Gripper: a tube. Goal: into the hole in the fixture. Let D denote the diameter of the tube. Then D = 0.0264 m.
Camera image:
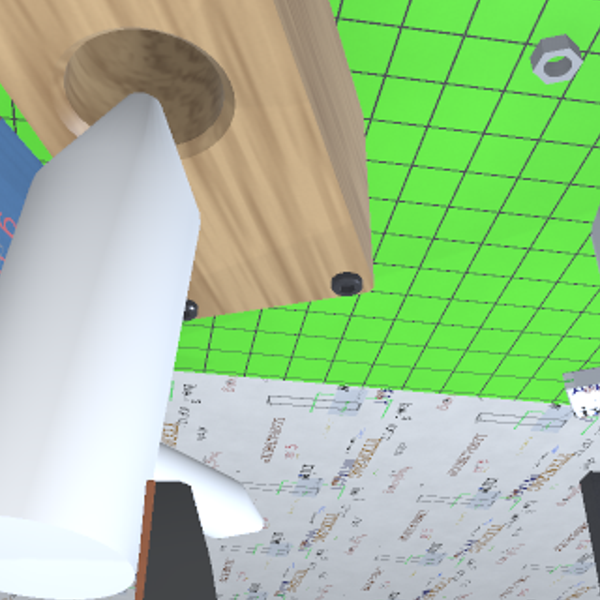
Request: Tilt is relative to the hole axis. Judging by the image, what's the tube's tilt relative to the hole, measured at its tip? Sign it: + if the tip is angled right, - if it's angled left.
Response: 5°
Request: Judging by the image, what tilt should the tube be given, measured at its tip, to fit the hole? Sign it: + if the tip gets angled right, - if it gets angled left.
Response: -5°
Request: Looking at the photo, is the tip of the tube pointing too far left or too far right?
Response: It's pointing too far right.
